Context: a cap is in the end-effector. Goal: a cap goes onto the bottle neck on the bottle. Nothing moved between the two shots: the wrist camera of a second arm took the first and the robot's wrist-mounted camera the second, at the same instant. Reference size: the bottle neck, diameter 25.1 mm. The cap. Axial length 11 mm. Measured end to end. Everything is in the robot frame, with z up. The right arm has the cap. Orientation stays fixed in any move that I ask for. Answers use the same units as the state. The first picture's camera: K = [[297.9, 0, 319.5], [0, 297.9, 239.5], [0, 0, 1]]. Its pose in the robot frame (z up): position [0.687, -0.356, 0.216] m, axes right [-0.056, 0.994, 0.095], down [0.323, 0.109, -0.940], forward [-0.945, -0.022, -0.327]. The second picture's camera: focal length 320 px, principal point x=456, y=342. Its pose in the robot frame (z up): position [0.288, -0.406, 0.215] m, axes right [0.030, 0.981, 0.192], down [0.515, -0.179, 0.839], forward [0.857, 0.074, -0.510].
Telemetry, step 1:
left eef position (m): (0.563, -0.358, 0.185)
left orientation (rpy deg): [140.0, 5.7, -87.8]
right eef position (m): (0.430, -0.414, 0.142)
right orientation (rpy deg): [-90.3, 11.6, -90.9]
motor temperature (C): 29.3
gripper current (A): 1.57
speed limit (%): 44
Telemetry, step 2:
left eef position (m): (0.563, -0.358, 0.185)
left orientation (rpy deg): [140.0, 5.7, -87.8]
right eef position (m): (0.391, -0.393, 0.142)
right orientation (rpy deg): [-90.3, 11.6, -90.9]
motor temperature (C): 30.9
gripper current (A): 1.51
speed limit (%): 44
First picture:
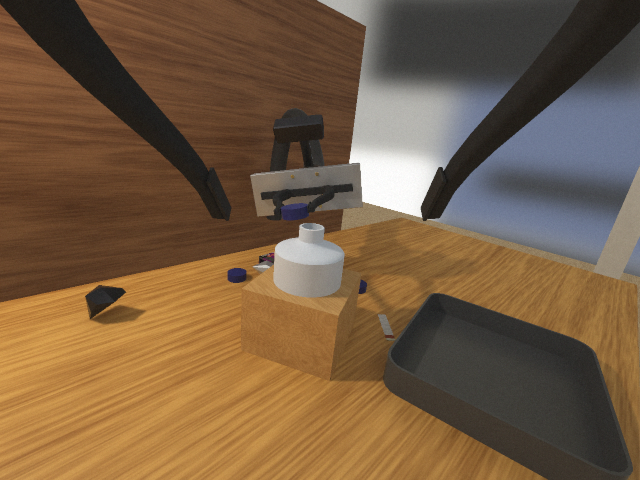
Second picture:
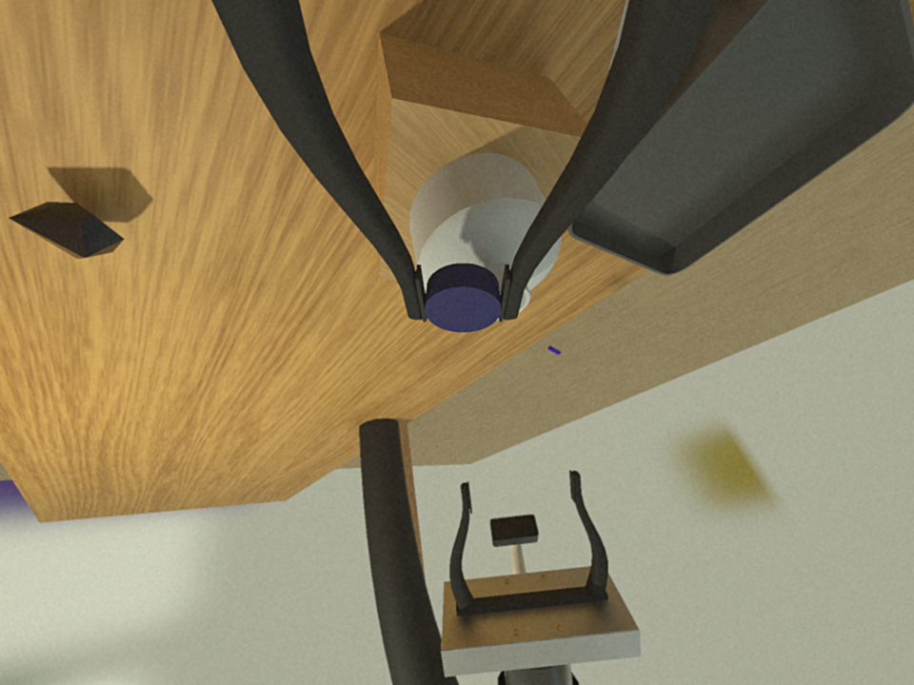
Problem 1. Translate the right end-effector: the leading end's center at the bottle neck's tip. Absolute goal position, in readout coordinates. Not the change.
(0.410, -0.374, 0.139)

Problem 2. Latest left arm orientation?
[140.0, 5.7, -87.8]

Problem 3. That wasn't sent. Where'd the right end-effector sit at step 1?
(0.430, -0.414, 0.142)

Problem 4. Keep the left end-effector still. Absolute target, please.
(0.563, -0.358, 0.185)
